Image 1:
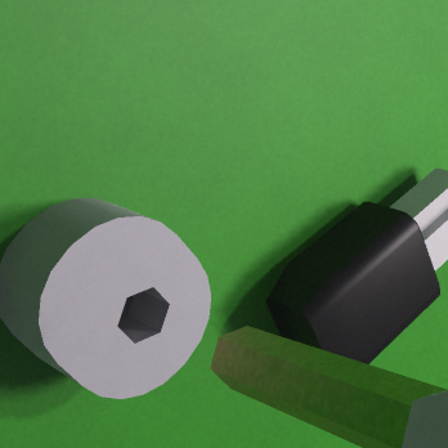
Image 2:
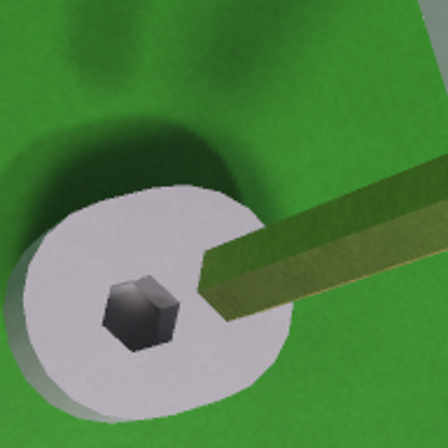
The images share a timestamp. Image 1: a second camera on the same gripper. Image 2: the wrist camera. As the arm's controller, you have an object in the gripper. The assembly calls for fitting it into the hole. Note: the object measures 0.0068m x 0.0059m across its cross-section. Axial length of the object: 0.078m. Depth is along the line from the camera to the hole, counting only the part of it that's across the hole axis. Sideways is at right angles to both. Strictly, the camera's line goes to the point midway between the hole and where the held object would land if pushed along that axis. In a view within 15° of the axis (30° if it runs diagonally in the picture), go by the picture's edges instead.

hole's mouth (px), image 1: [144, 315]
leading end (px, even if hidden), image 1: [237, 356]
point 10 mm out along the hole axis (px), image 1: [188, 337]
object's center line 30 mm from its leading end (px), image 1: [385, 412]
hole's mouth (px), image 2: [141, 313]
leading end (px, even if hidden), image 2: [231, 282]
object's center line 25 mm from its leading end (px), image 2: [399, 221]
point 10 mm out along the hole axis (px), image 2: [166, 304]
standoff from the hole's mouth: 22.5 mm
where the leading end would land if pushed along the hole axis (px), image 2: [168, 305]
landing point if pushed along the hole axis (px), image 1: [131, 303]

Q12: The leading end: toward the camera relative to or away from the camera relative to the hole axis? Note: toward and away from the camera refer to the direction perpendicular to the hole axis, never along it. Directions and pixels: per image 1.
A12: toward

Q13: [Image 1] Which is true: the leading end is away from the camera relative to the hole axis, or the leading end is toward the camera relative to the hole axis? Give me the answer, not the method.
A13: toward

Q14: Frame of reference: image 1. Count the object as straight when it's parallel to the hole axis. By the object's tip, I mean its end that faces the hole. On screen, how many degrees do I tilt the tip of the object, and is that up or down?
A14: 2°, up

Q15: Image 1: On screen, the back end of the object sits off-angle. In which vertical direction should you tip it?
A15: Down

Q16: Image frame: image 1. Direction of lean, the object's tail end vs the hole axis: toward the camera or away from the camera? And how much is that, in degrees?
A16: toward, 14°

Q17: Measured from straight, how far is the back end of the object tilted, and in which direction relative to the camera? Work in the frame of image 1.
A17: 14°, toward the camera

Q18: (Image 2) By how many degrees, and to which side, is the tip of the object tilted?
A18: 13° to the left
